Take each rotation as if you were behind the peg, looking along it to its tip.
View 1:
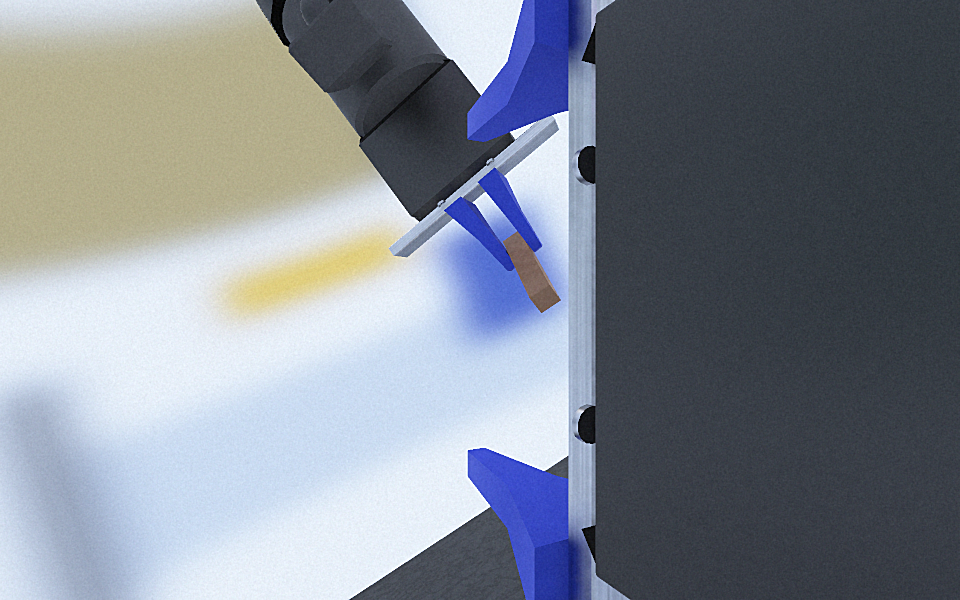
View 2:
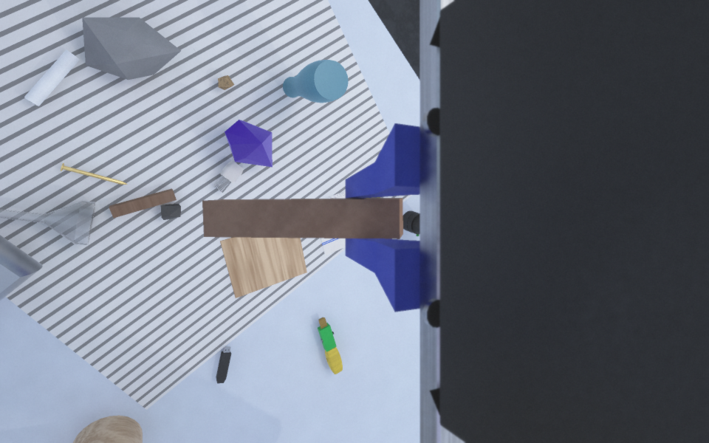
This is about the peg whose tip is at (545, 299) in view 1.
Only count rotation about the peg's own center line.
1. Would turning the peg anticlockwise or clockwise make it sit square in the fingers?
clockwise
